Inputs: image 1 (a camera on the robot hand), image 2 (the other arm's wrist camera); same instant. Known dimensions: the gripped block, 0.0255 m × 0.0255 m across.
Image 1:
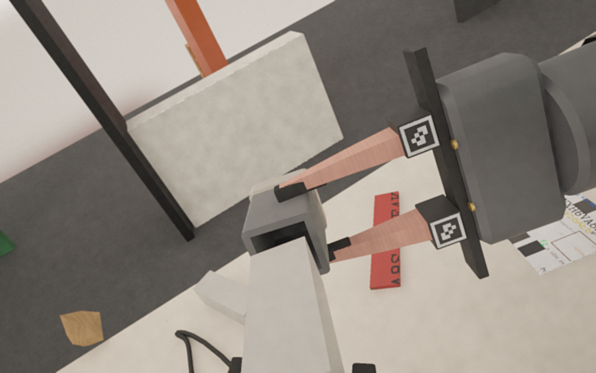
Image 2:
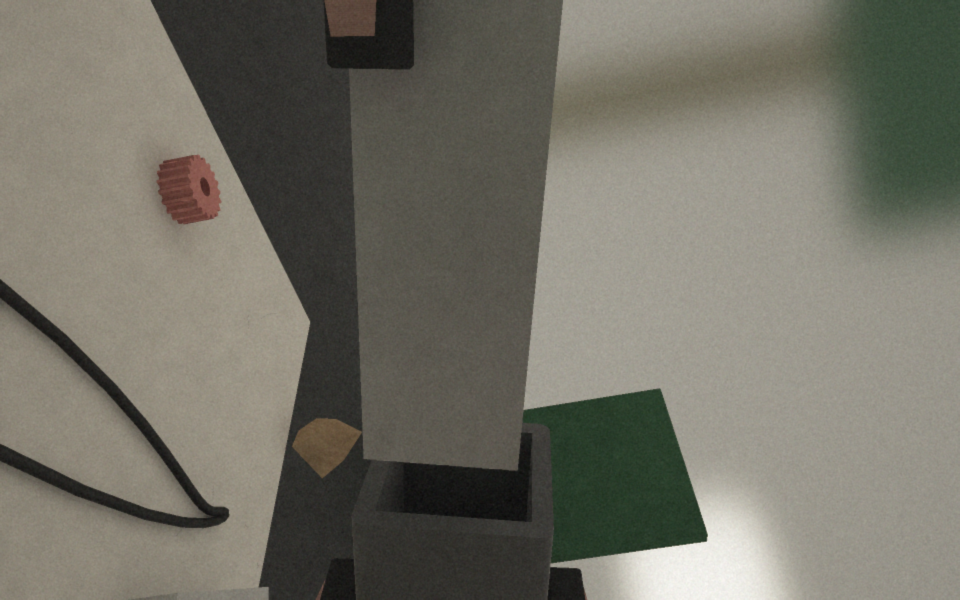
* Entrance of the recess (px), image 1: (286, 253)
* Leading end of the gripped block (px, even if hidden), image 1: (287, 269)
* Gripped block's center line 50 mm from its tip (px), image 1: (294, 341)
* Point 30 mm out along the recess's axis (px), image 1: (284, 290)
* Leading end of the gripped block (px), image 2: (447, 420)
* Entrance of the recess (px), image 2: (460, 468)
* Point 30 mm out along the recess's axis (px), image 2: (464, 322)
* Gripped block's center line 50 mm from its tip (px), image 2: (457, 150)
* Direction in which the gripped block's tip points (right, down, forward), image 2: [-0.05, 0.89, 0.46]
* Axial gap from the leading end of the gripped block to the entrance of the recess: 10 mm
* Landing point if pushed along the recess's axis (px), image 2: (447, 467)
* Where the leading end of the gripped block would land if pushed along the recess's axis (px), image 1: (288, 257)
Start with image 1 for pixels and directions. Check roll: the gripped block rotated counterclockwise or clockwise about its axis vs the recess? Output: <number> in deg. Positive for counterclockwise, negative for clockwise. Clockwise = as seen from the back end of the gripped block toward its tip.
1
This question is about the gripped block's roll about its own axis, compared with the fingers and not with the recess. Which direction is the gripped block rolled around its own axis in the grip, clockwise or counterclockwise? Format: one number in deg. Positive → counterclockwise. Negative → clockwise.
21
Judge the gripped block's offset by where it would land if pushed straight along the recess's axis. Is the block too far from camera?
Yes
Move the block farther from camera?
No
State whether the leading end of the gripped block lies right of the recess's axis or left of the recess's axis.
Right
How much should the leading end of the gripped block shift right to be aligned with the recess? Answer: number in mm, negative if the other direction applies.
-1
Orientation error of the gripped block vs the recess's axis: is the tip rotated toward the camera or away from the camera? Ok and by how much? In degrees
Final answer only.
Away, 3 deg
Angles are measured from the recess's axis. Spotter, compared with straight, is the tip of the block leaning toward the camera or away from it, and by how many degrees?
Away from the camera, 3°
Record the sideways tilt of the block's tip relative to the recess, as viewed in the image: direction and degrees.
Left, 4°
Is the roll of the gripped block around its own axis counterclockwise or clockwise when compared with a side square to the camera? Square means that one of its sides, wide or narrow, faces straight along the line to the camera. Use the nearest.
Counterclockwise
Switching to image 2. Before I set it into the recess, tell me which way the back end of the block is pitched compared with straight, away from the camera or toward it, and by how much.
Toward the camera by 5°
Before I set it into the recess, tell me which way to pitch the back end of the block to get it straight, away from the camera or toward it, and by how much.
Away from the camera by 5°
